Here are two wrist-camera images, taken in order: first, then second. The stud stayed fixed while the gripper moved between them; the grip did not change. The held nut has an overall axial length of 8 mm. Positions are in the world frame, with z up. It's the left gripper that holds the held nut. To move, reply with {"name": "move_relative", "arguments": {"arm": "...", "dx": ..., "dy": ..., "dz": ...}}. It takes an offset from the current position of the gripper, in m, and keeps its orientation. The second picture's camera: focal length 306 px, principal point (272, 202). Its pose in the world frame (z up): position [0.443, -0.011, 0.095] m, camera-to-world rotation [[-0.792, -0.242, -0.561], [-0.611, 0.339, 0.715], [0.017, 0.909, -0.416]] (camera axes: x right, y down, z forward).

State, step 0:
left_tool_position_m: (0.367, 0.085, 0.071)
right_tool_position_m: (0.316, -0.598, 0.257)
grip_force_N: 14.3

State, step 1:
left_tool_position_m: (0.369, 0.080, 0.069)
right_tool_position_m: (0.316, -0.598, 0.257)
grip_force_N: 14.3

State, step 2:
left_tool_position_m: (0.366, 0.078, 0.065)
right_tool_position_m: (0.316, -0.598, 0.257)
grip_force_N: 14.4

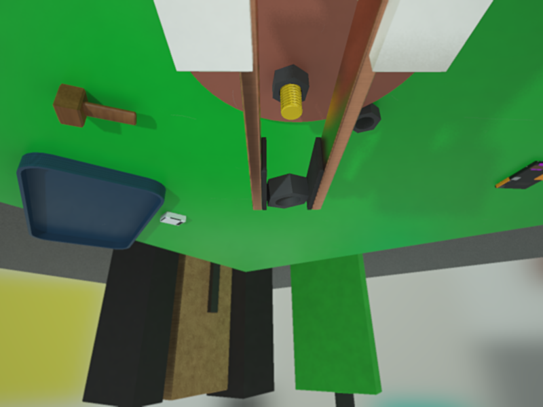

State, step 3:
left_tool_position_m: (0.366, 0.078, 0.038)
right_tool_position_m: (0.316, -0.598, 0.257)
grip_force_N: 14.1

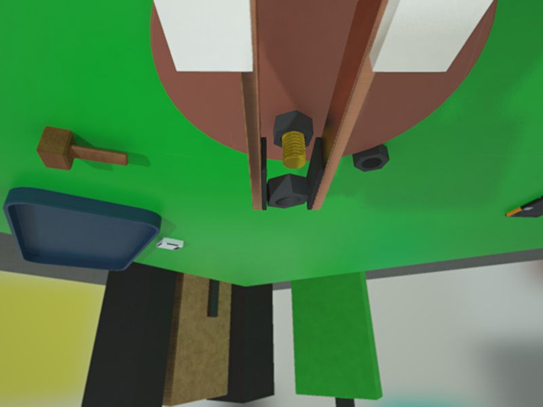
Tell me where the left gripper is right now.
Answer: (0.366, 0.078, 0.038)
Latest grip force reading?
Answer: 14.1 N
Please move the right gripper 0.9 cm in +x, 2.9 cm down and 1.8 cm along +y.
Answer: {"name": "move_relative", "arguments": {"arm": "right", "dx": 0.009, "dy": 0.018, "dz": -0.029}}
